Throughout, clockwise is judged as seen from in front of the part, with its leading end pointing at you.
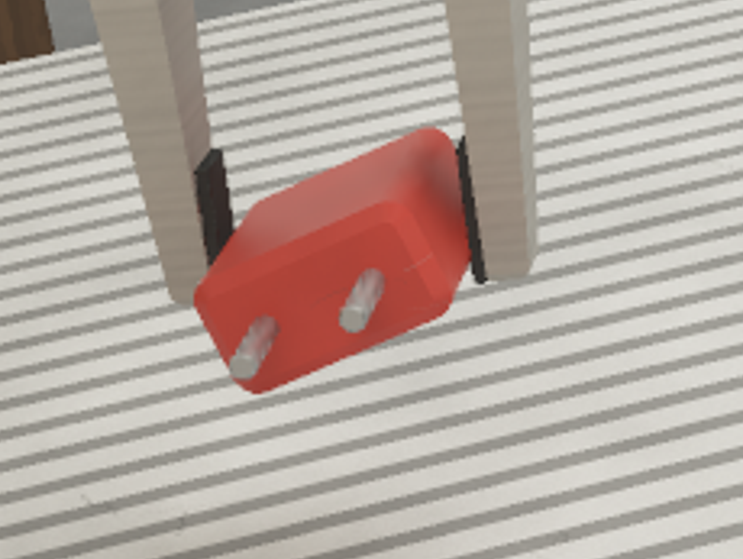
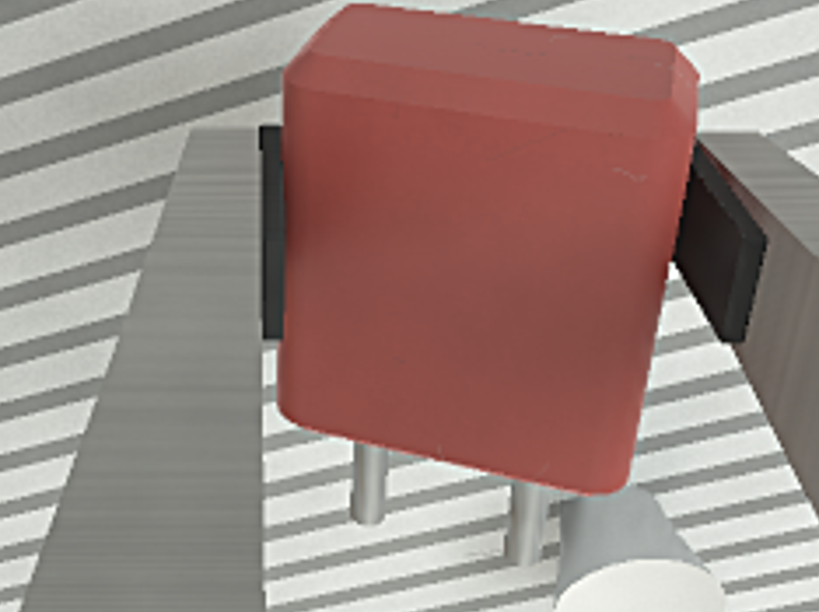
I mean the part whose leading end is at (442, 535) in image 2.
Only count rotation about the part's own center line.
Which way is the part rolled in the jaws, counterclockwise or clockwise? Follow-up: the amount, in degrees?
counterclockwise, 19 degrees
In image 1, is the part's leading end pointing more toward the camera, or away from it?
toward
